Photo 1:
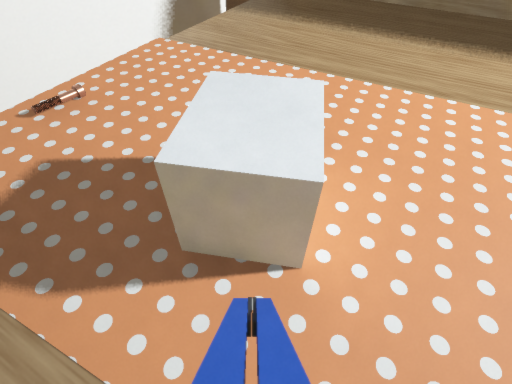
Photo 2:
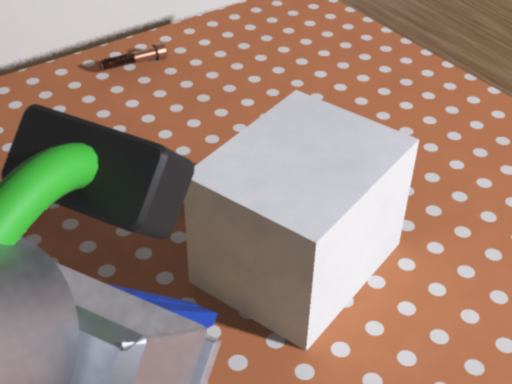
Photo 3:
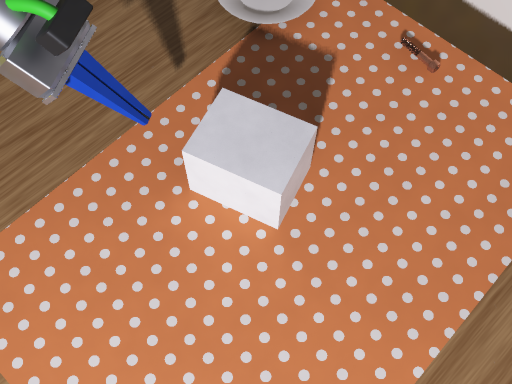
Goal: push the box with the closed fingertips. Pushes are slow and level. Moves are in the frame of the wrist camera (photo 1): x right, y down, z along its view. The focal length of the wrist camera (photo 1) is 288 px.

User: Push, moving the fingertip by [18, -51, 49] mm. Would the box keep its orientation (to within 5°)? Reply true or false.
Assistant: false

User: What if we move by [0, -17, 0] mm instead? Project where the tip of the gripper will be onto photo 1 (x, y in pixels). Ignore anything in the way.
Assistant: [252, 261]

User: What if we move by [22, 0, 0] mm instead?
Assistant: [305, 303]
